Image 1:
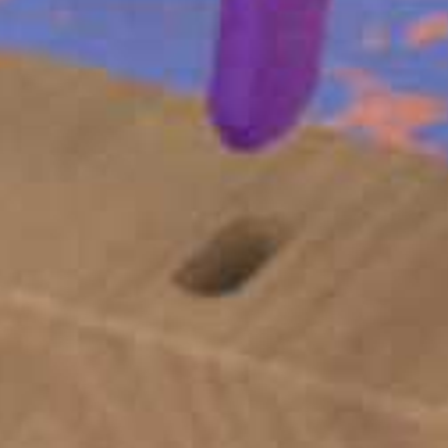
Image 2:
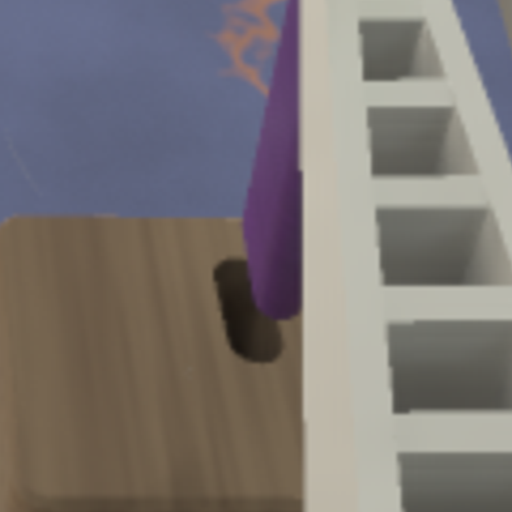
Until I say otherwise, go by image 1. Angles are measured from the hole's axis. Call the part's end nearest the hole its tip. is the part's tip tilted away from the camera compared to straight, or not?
no
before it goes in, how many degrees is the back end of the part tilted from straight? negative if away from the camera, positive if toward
-6°
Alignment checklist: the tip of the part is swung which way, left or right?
left
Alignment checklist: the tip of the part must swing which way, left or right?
right
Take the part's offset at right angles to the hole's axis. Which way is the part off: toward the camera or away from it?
Away from the camera, 4.0 mm.
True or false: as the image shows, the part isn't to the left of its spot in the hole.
True
